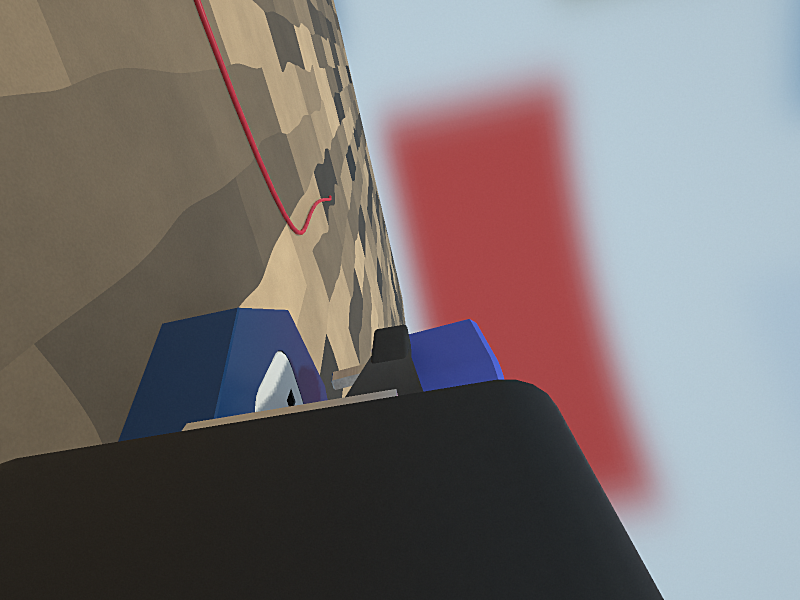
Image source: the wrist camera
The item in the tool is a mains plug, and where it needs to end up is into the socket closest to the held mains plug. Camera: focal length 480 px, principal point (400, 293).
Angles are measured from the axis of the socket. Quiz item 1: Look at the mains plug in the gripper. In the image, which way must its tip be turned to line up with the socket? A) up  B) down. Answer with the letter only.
A

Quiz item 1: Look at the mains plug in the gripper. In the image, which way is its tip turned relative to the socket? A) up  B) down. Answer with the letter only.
B

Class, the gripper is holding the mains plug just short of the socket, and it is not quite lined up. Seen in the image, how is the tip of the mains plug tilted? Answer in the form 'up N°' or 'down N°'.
down 3°

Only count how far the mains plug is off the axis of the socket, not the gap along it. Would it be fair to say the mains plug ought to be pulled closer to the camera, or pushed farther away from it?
pulled

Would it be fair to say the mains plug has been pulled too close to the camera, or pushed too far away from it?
pushed

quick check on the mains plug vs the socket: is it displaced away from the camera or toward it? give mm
away from the camera, 7.0 mm

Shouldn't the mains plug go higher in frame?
No

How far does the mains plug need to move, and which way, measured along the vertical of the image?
4.1 mm toward the bottom

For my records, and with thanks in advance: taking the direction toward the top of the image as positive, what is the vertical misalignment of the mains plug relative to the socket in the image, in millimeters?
+4.1 mm
